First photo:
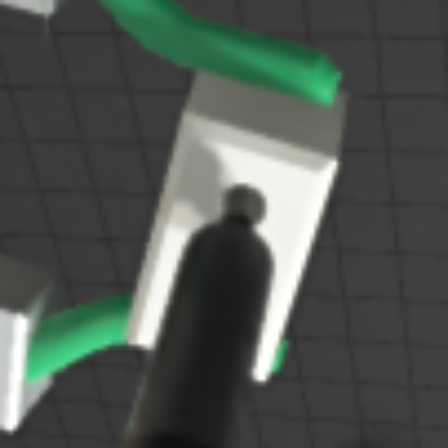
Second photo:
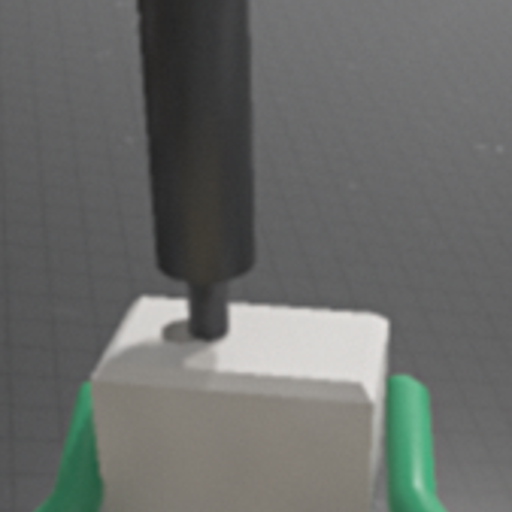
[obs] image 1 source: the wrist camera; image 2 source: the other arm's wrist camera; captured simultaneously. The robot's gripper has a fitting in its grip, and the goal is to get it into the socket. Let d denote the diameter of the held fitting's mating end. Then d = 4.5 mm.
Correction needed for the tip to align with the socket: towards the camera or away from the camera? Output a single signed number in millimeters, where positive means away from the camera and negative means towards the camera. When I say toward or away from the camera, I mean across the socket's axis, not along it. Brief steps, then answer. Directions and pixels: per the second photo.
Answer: The second photo: tip at (209, 331), socket at (182, 330)
The first photo: tip at (236, 230), socket at (243, 206)
Let g be the gap along the axis, d the offset away from the second photo's camera, and s the offset to the right in the second photo
s ≈ 2.8 mm
In the second photo it looks -0.3 mm out along the axis: 0.87 g + 0.49 d - 0.01 s = -0.3
In the first photo it looks -0.1 mm across the axis (right is positive): 0.98 d + 0.21 s = -0.1
Solving: g = 0.1 mm, d = -0.7 mm
So: 0.7
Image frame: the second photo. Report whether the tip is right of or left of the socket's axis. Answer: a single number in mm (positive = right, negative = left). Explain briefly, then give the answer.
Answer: Tip at (209, 331), socket at (182, 330)
Gap along the axis ≈ 0.1 mm
Pushed straight in, it lands at (209, 333)
Its miss has a component of 26.3 px right
Scale that way ≈ 9.3 px/mm
Offset = 26.3 / 9.3 = 2.8 mm
So: 2.8
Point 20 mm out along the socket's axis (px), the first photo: (221, 294)
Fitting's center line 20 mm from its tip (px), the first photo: (213, 319)
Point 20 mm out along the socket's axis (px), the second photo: (171, 154)
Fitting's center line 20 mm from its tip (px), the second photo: (200, 155)
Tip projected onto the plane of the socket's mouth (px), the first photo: (236, 229)
